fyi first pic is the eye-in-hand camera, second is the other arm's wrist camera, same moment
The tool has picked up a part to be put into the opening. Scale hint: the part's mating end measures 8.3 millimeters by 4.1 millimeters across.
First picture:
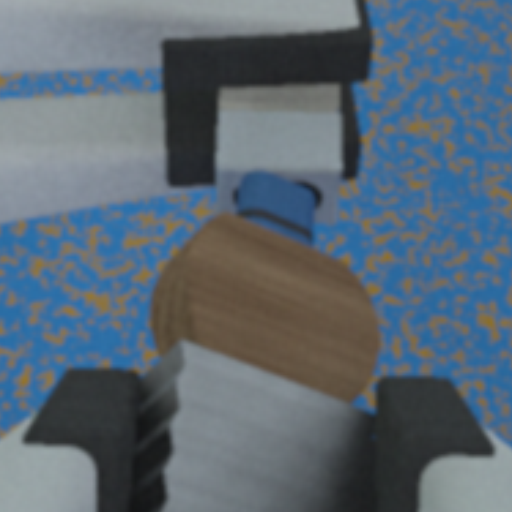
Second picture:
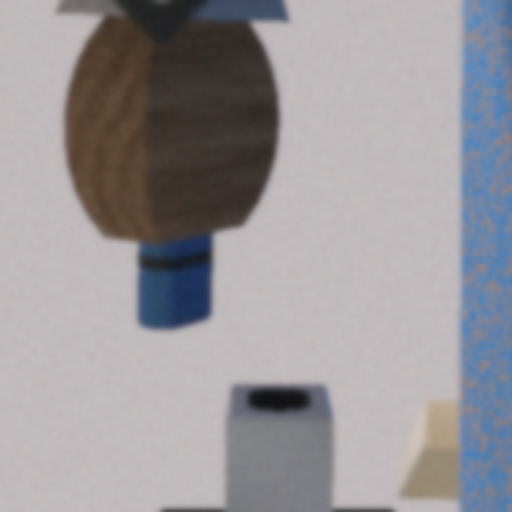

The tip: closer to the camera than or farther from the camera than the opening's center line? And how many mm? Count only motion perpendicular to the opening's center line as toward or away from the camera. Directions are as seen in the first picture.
closer, 9.0 mm
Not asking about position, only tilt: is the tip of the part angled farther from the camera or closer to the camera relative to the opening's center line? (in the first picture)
closer
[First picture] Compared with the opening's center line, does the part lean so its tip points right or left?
right
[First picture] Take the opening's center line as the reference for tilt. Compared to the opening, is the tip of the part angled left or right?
Right.
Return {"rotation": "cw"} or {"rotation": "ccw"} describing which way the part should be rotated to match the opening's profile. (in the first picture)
{"rotation": "ccw"}
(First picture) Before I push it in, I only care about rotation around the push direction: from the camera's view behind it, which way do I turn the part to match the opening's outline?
Counterclockwise
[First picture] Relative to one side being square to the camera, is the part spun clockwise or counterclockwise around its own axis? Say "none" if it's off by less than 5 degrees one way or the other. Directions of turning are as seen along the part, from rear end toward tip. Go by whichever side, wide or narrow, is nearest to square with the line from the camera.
clockwise
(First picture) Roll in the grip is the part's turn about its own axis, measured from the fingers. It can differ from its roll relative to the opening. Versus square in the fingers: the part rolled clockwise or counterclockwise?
clockwise
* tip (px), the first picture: [277, 190]
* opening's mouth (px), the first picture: [277, 197]
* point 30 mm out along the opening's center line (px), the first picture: [275, 432]
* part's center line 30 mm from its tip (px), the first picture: [255, 450]
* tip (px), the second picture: [175, 321]
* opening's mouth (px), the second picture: [278, 399]
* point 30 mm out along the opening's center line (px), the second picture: [279, 41]
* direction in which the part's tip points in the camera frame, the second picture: [-0.04, 0.95, 0.31]
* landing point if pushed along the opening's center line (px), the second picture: [176, 399]
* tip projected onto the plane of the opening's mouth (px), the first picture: [278, 140]
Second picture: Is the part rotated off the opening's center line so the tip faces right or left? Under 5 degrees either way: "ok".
ok
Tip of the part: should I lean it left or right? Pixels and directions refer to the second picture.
Right.
